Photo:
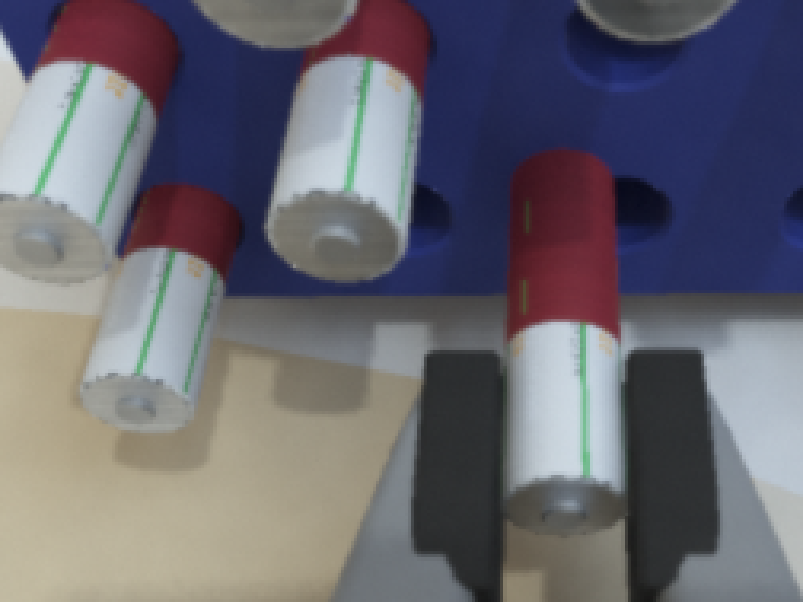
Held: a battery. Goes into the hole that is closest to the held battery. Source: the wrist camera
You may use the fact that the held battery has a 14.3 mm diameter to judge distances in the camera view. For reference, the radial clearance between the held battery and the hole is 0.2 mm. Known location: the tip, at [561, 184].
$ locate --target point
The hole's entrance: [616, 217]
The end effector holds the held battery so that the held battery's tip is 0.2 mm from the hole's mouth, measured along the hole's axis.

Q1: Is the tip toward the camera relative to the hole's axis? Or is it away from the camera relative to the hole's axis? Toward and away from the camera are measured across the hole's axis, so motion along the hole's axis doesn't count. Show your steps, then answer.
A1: Tip at [561, 184], hole at [616, 217]
Gap along the axis ≈ 0.2 mm
Pushed straight in, it lands at [561, 183]
Its miss has a component of 35.6 px toward the camera
Scale that way ≈ 4.96 px/mm
Offset = 35.6 / 4.96 = 7.2 mm
=> Toward
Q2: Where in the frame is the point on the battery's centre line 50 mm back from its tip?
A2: [564, 509]
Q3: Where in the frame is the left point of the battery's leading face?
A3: [510, 186]
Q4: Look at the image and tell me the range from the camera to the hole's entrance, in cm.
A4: 15.3 cm
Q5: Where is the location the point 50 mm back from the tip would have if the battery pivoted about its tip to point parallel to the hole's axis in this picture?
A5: [564, 509]
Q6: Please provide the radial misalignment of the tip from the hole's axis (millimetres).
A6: 10.4 mm
